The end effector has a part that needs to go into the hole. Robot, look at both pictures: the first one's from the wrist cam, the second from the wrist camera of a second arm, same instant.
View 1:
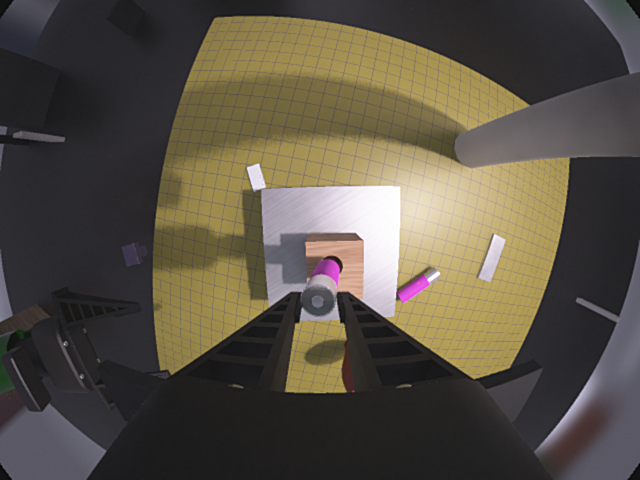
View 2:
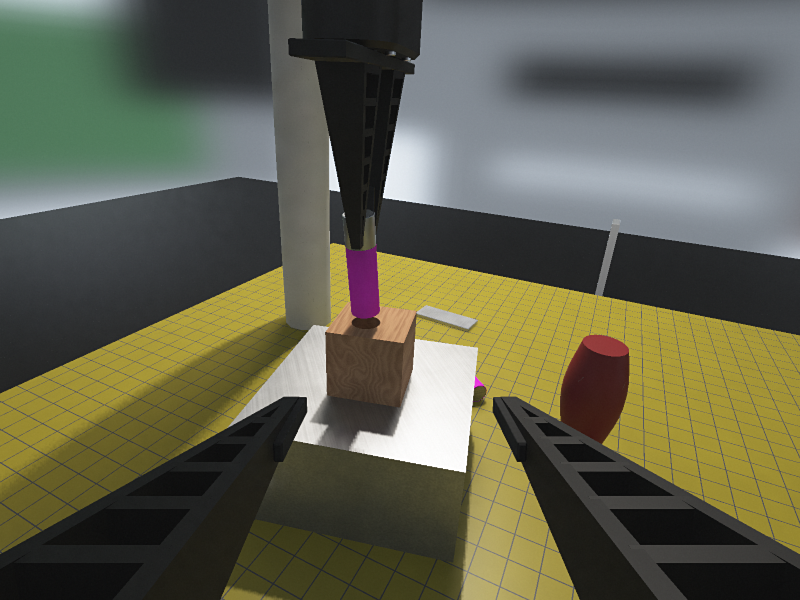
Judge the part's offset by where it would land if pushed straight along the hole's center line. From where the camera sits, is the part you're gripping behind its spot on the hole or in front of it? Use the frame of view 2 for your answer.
In front
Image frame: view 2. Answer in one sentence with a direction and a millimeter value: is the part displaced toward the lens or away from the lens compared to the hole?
It is displaced 3.2 mm toward the lens.
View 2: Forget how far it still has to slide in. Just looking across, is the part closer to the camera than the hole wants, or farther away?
closer
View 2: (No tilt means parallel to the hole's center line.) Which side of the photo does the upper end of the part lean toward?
The left.
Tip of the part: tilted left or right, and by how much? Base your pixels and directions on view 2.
Right by 4°
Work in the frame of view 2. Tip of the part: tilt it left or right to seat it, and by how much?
Left by 4°
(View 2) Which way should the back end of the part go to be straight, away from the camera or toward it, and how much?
Away from the camera, 5 degrees.
